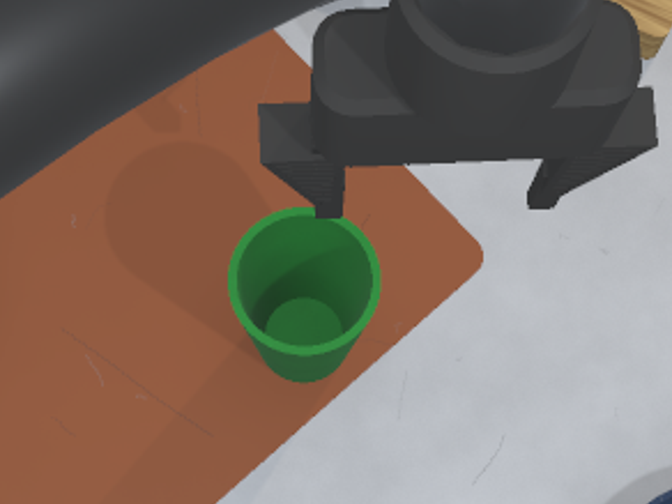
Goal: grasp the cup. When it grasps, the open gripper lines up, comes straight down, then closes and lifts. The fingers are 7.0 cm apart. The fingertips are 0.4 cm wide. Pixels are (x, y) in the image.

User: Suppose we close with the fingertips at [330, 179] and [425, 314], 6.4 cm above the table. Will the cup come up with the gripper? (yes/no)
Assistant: no
